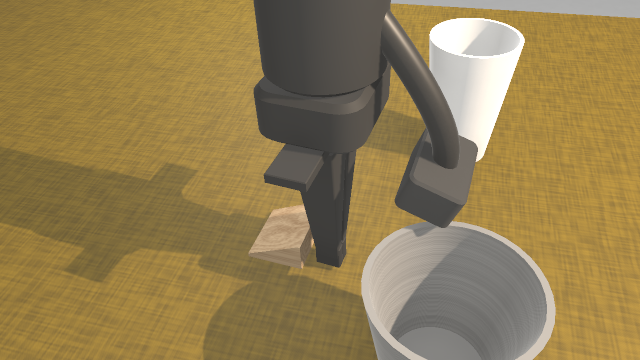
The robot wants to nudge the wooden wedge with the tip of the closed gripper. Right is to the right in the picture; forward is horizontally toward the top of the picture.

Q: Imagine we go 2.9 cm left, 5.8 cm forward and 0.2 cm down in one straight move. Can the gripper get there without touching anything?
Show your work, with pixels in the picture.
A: Path of the gripper's tip: [331, 257] to [293, 202]
Height above the table: 0.5 cm to 0.3 cm
After 1.3 cm, a finger hits the wooden wedge at [308, 247].
Answer: No
